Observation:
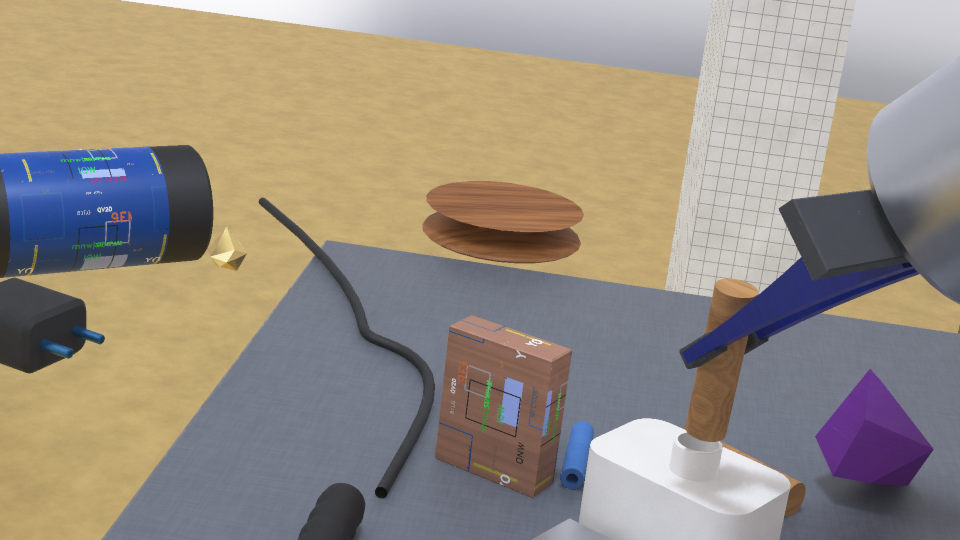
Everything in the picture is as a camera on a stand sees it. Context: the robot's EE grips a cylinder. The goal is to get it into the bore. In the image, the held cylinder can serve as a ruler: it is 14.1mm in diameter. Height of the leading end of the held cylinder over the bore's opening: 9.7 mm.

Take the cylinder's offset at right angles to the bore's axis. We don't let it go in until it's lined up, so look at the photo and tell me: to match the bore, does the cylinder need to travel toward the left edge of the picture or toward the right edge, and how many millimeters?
Toward the left edge, 2 mm
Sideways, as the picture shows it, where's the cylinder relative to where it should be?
Too far right
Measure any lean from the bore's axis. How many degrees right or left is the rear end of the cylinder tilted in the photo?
2° right.
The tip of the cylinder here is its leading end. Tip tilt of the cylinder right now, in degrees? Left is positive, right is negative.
+2°
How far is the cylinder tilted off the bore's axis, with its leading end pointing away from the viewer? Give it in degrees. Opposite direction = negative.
5
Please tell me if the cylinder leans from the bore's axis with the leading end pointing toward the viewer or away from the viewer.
away
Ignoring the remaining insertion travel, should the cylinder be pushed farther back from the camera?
Yes.
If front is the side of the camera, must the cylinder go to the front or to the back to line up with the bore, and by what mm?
To the back, 11 mm.
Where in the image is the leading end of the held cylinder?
(705, 430)
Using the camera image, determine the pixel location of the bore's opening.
(698, 441)
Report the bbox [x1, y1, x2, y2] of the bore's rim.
[677, 432, 719, 451]
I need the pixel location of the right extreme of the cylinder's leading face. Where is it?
(725, 435)
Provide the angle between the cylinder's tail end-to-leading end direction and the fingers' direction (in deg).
40 degrees
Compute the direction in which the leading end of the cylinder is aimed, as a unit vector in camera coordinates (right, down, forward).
[-0.12, 0.90, 0.42]
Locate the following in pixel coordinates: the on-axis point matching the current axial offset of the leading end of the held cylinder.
(702, 417)
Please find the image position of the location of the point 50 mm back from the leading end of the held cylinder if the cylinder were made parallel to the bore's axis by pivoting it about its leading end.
(729, 295)
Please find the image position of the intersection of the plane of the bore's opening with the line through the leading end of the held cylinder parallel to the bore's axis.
(700, 455)
